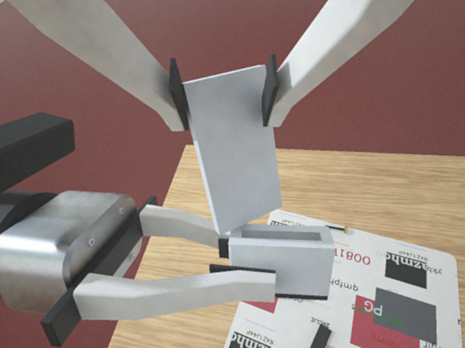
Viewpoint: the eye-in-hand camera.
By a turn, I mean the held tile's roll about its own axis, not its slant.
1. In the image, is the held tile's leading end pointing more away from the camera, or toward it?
Away
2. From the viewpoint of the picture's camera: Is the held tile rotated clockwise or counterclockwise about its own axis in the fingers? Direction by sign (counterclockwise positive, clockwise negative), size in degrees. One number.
25.6
